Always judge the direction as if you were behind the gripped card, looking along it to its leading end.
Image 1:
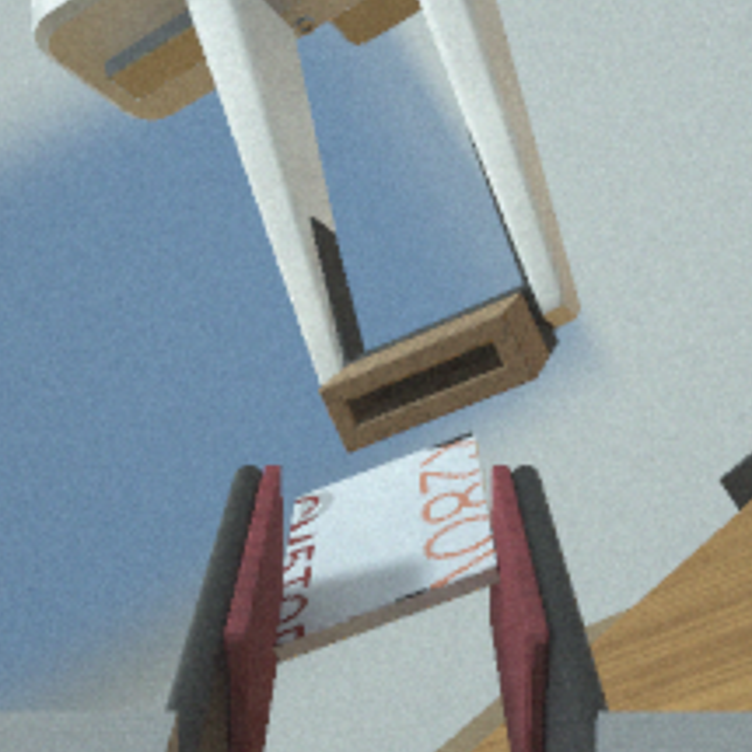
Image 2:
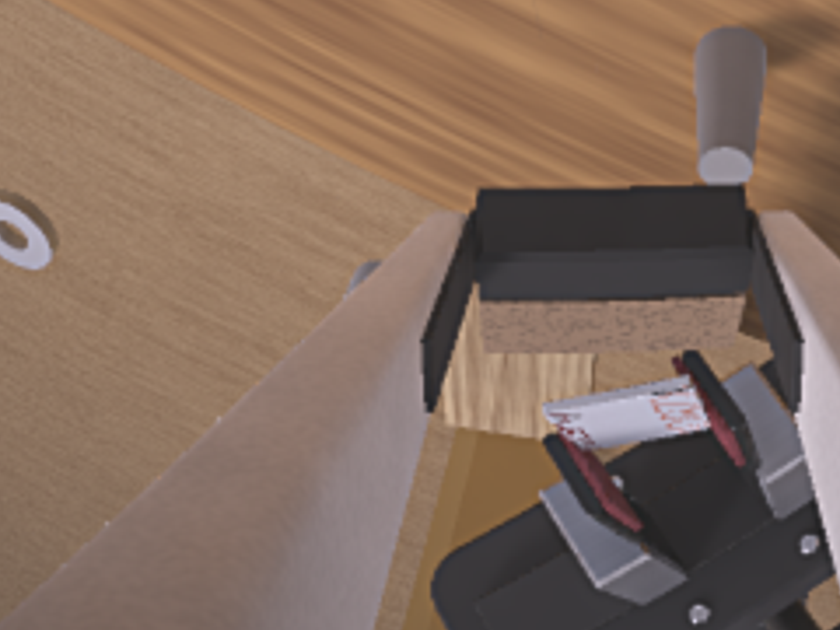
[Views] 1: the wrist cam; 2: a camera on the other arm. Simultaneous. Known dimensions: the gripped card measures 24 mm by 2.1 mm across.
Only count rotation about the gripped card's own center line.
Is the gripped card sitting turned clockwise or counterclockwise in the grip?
counterclockwise
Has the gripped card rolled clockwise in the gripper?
no
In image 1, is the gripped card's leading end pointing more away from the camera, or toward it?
away
